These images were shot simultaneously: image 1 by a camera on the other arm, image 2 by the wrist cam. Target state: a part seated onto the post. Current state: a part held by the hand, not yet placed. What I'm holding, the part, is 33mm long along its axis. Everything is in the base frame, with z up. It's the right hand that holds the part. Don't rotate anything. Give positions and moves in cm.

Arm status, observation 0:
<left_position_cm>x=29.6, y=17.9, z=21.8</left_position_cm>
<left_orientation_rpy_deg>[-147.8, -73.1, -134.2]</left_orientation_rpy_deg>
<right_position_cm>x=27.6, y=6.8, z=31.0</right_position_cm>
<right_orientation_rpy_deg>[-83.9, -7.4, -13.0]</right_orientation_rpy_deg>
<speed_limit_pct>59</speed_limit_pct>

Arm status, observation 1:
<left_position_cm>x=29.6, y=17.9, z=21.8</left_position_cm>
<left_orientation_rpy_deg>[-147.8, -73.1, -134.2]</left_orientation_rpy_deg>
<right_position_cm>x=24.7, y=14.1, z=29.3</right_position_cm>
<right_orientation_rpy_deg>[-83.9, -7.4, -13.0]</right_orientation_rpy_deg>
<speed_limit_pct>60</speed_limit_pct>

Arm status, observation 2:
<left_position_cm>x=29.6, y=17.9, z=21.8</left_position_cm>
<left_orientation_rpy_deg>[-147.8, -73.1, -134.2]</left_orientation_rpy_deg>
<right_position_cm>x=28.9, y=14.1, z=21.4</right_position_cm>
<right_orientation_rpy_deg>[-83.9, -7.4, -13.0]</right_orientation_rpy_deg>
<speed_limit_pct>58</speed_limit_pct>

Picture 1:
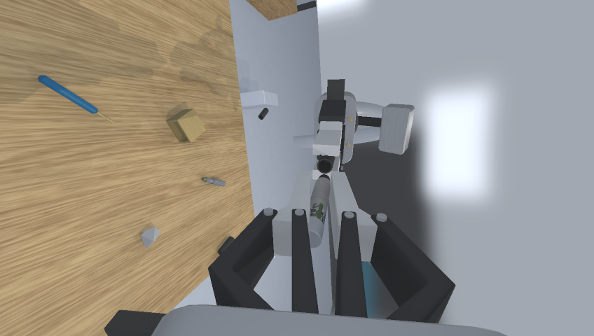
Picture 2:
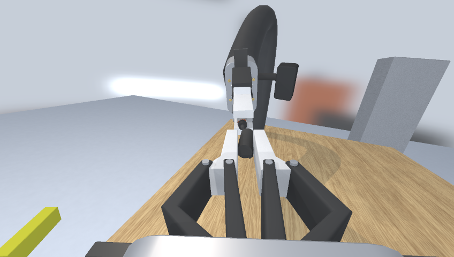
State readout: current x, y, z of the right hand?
x=28.9, y=14.1, z=21.4
